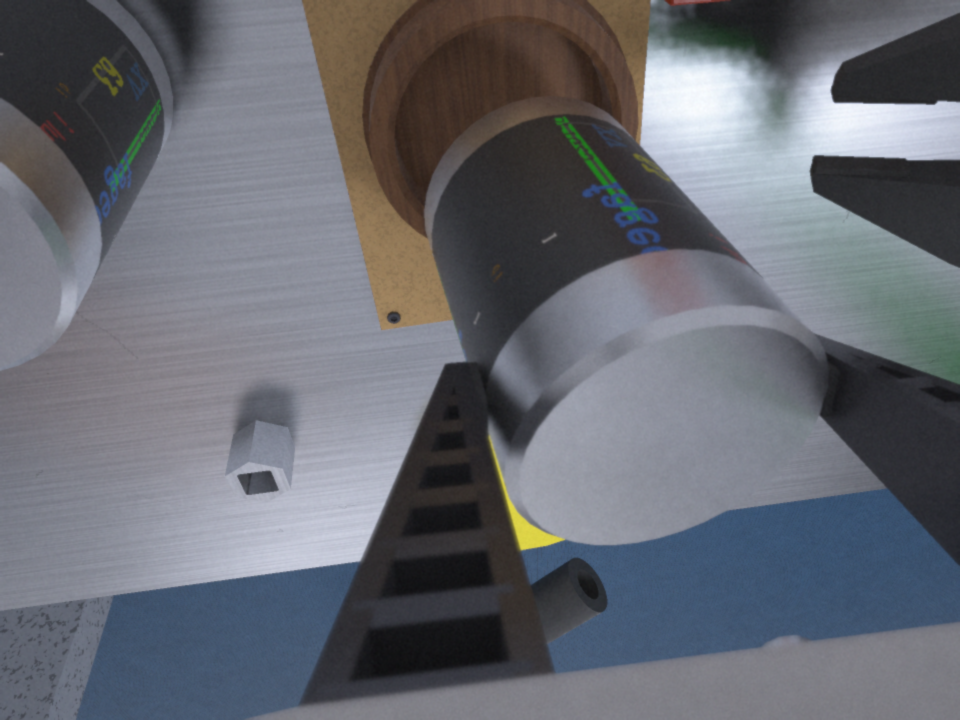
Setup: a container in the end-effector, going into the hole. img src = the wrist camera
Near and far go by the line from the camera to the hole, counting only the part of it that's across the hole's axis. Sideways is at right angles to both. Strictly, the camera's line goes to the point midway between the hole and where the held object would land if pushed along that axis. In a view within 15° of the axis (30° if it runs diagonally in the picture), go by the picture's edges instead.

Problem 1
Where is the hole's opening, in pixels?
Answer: [506, 142]
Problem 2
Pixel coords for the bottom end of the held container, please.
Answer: [532, 204]
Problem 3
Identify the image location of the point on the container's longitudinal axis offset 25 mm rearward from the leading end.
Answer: [561, 255]
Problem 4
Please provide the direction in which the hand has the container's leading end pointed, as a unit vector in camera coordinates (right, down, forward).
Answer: [-0.22, -0.65, 0.73]
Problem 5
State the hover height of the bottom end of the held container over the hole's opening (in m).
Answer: 0.018
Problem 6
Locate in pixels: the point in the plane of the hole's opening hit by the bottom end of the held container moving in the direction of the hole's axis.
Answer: [521, 173]
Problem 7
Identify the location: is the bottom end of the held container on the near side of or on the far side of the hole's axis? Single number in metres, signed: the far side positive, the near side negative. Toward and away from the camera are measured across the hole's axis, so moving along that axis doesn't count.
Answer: 0.010
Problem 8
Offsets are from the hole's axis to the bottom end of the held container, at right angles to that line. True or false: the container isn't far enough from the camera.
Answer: False
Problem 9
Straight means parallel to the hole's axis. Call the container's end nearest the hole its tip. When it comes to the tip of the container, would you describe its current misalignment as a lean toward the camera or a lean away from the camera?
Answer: Toward
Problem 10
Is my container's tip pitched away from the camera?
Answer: No.
